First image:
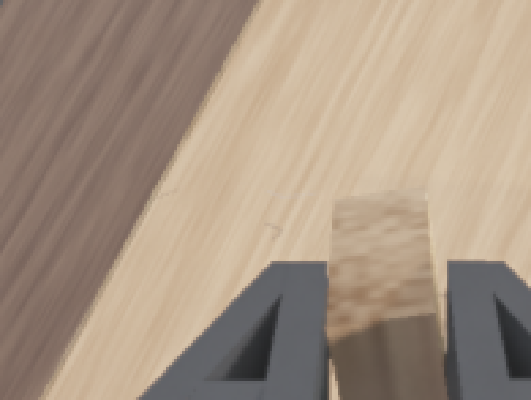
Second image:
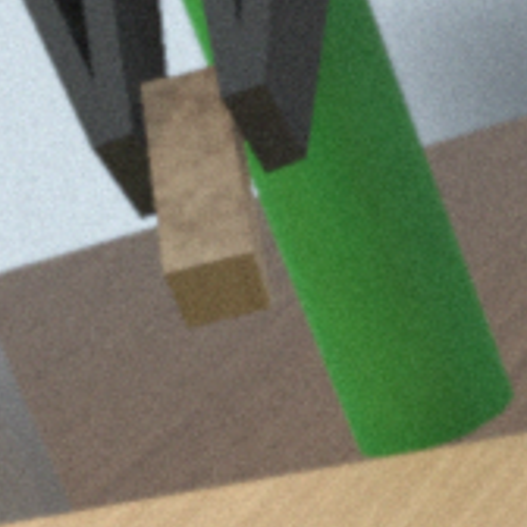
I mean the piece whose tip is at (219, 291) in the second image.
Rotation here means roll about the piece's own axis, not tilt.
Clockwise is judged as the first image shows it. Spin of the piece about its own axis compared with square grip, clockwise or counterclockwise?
counterclockwise

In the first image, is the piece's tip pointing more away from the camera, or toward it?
away
